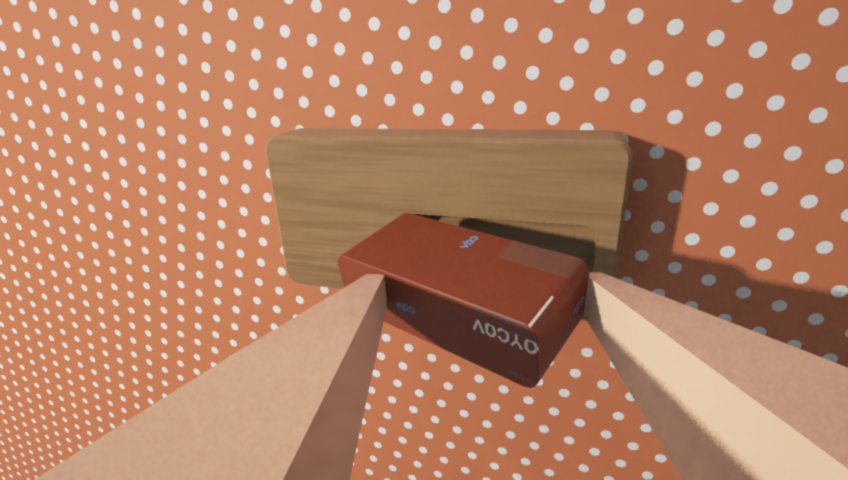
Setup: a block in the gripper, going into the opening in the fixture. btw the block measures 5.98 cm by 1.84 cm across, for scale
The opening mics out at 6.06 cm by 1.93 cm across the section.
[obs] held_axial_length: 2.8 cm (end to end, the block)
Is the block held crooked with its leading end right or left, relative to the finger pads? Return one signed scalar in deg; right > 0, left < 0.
36
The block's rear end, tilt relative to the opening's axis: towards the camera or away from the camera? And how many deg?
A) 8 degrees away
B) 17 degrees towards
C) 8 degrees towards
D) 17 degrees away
D
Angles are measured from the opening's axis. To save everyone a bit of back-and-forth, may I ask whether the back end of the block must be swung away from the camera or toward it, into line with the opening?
Toward
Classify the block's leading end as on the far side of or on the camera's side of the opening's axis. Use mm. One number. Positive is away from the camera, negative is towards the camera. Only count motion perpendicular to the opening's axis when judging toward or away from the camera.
-2.5
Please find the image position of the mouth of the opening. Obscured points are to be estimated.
[492, 248]
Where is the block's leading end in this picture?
[483, 259]
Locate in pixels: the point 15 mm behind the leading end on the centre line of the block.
[453, 287]
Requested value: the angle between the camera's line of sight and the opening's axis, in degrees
25
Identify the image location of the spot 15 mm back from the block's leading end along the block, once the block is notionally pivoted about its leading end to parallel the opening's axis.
[472, 284]
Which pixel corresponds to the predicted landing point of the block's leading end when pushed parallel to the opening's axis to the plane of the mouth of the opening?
[492, 240]
